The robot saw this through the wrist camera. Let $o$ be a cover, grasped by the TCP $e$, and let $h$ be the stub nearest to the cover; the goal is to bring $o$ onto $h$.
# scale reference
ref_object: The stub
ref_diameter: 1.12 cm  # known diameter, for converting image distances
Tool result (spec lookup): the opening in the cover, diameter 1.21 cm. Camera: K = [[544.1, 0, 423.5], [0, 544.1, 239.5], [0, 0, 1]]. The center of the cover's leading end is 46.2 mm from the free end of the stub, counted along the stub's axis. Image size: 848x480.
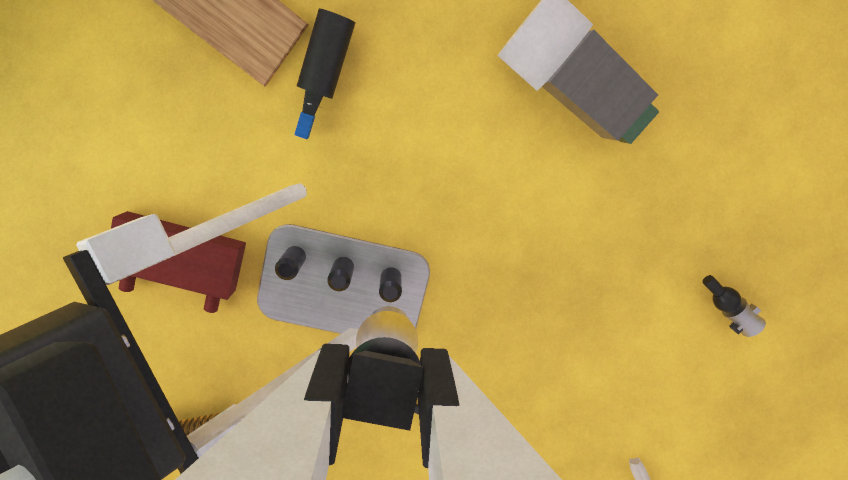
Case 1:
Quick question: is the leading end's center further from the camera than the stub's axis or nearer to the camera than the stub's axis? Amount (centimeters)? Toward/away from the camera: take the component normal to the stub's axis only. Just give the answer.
0.16 cm nearer
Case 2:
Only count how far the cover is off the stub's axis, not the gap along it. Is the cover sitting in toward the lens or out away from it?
in
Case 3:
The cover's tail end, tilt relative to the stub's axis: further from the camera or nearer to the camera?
nearer
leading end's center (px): [388, 328]
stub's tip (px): [390, 293]
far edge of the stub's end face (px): [389, 299]
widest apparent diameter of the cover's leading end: 46 px
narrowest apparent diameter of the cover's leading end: 45 px
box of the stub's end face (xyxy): [382, 286, 397, 299]
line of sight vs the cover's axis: 13°
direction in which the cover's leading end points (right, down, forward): [-0.04, -0.06, 1.00]
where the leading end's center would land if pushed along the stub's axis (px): [390, 289]
